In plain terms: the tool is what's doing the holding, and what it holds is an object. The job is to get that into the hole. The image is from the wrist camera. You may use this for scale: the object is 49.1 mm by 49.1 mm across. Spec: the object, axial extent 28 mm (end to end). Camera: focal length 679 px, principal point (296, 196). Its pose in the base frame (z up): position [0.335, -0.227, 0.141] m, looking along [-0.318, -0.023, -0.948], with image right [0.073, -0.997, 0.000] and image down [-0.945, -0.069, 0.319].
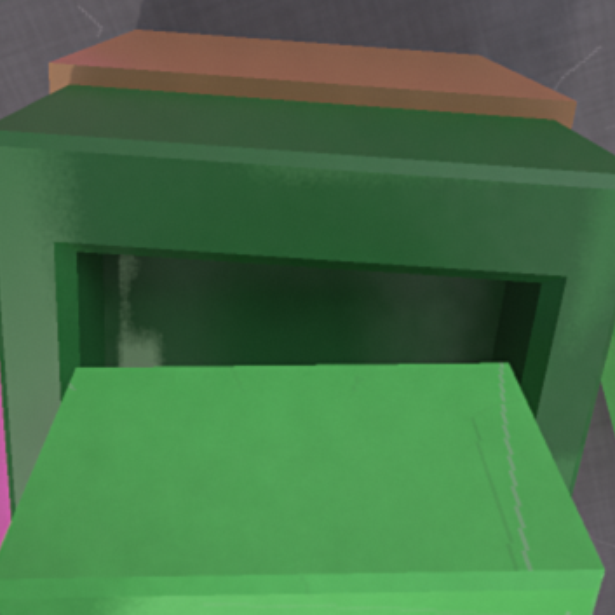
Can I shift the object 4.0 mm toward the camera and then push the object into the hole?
No. Swing the object's tail end 6° toward the camera, pivoting on its leading end. Turn it 4° clockwise, as seen from its tail end. Then make that move, and slide it straight in.

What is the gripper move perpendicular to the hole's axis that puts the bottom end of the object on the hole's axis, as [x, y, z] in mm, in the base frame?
[4.0, 0.2, 0.0]

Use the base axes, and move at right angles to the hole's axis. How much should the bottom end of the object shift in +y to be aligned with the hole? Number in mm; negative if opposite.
0.2

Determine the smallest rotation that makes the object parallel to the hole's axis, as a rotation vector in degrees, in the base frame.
[-1, 6, 0]

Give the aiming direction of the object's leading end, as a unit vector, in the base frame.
[0.11, 0.03, -0.99]

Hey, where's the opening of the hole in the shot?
(294, 469)

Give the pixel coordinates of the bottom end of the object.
(293, 512)

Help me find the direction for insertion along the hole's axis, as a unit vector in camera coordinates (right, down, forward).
[0.00, -0.32, 0.95]

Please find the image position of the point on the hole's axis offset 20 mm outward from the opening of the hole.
(293, 603)

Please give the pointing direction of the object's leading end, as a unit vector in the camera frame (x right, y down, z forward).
[-0.02, -0.42, 0.91]

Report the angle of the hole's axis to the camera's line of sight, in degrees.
40°

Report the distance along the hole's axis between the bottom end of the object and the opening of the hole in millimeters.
3.2 mm

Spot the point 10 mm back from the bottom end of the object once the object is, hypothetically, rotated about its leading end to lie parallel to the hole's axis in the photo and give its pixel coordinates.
(293, 577)
